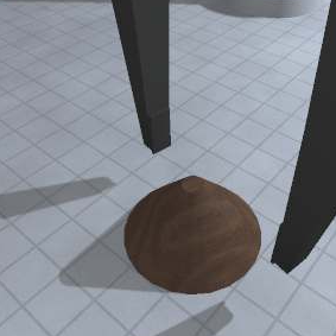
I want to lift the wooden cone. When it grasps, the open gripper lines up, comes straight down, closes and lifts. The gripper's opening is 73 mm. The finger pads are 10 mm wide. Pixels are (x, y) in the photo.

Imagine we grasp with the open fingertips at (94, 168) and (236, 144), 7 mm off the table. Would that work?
No.
